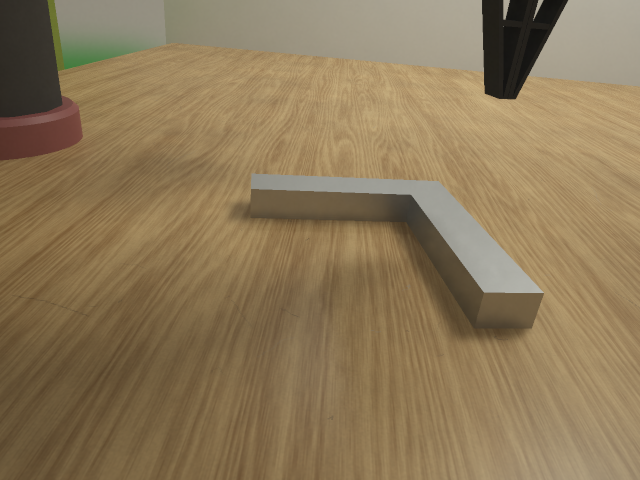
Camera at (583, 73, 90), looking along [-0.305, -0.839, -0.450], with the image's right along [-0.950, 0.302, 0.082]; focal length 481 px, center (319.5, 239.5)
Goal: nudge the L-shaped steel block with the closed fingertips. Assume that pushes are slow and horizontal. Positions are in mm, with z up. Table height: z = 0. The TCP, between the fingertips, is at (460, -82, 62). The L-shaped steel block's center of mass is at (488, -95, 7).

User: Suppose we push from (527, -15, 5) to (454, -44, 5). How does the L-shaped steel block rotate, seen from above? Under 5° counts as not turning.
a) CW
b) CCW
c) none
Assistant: b
